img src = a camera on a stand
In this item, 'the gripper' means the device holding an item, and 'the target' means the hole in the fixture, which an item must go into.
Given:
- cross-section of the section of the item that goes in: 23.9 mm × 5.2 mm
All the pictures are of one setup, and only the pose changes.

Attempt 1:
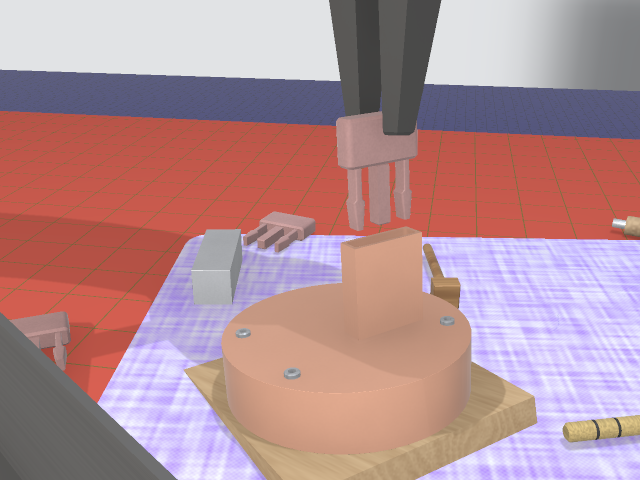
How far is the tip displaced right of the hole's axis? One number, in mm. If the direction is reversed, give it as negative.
0

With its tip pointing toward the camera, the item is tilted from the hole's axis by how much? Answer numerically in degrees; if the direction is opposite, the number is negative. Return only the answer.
0.0

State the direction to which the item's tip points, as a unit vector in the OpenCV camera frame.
[0.06, 0.95, 0.31]

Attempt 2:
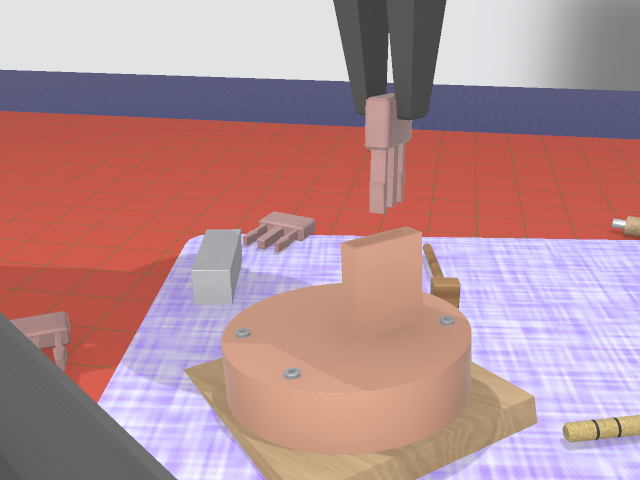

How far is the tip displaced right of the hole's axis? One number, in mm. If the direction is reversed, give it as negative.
2

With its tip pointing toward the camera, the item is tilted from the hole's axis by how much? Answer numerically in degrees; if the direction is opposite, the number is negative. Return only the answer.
3.3

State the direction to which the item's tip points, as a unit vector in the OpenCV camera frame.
[-0.01, 0.96, 0.26]

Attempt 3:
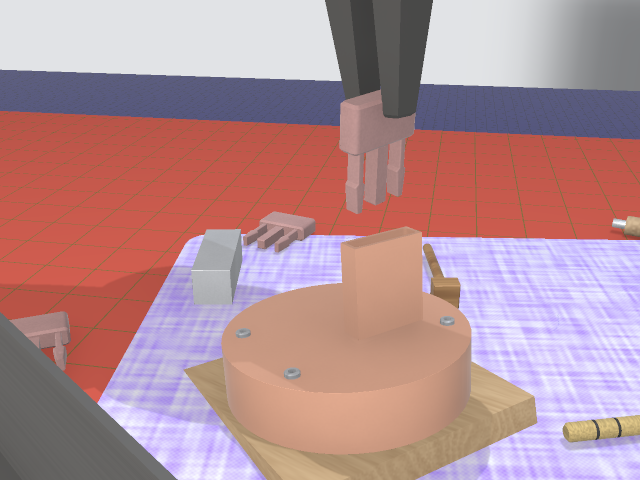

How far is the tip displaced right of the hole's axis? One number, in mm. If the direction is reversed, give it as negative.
-2

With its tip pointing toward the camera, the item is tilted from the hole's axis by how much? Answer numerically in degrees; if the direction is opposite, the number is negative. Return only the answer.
-11.0

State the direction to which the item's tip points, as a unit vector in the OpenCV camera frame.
[0.00, 0.87, 0.49]

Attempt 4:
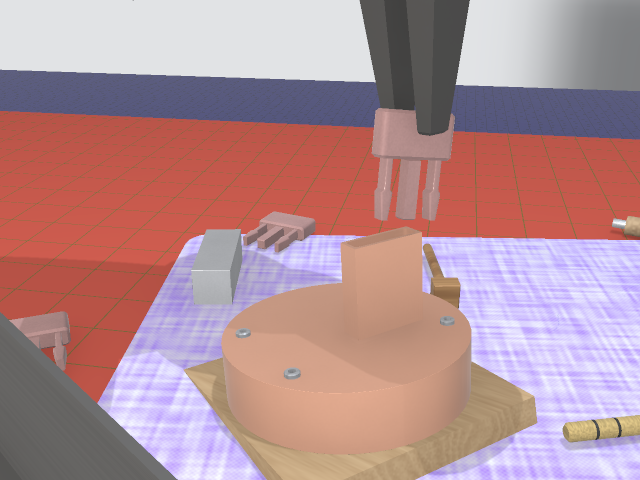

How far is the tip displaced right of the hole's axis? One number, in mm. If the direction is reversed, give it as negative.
8

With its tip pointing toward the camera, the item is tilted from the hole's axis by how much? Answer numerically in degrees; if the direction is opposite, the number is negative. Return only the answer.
7.9

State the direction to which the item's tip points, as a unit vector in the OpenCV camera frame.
[-0.08, 0.98, 0.19]

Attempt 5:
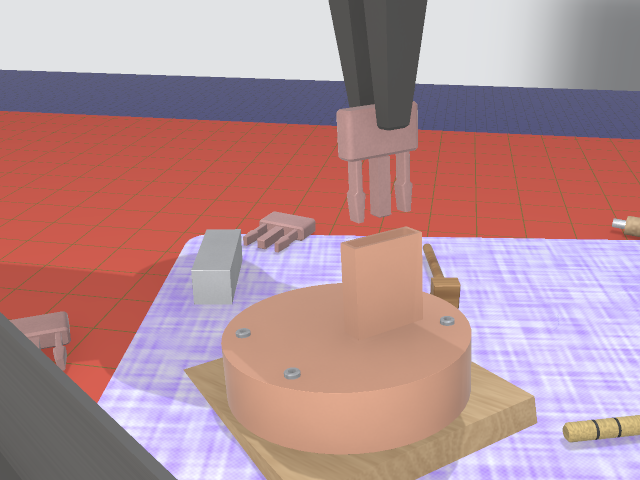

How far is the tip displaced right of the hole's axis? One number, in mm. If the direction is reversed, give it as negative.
0

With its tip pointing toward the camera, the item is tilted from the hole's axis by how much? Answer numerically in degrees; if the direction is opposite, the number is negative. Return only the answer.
0.0

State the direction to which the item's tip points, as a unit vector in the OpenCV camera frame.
[0.06, 0.95, 0.31]
